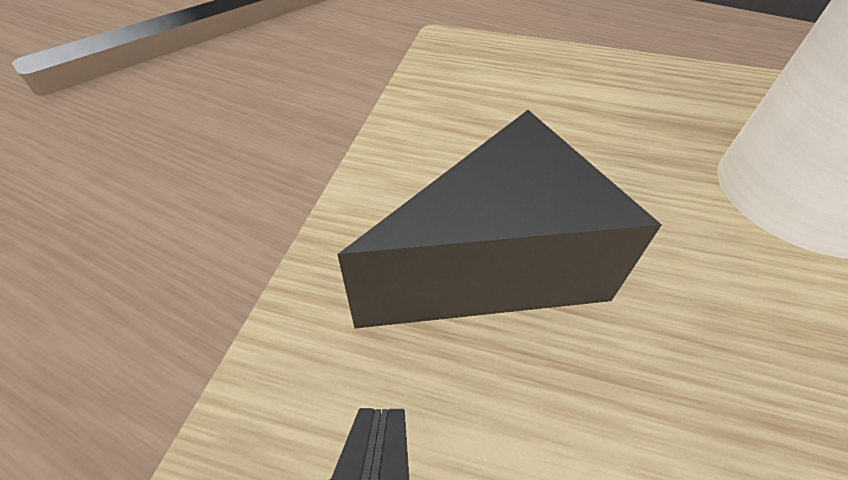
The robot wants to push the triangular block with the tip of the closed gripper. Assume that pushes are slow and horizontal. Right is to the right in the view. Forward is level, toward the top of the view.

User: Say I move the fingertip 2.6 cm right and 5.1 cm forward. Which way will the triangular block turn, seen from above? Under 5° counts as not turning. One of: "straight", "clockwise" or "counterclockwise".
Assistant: clockwise

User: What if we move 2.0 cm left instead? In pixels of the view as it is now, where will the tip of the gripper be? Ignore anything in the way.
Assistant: (308, 431)

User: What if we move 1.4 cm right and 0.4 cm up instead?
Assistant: (435, 426)
